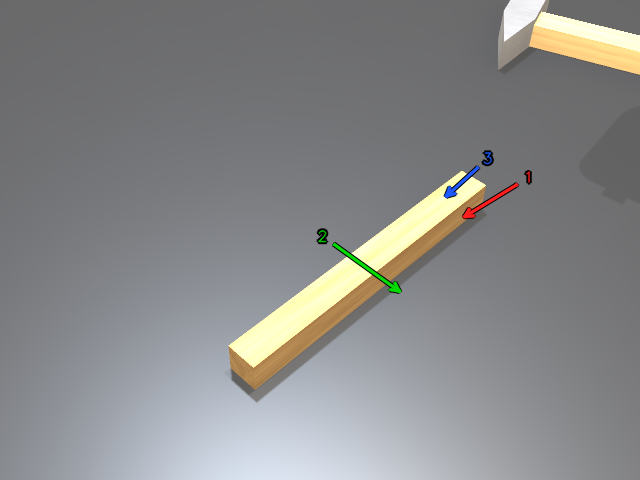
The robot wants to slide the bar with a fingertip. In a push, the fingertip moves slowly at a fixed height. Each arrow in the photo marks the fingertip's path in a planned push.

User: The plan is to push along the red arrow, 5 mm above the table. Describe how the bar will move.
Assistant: It slides along with almost no turn.
